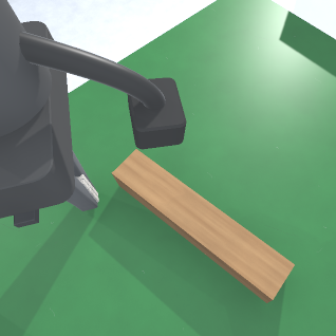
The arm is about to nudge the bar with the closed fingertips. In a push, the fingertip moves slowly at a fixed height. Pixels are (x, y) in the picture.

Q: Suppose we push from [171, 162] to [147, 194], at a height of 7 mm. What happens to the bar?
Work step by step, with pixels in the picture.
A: In the picture, it goes mostly down.
The center of mass is at [197, 220].
The push's line passes left of the center of mass.
Pushing down, left of the center of mass, turns it counterclockwise.
Answer: It slides, and turns counterclockwise by about 20° (seen from above).
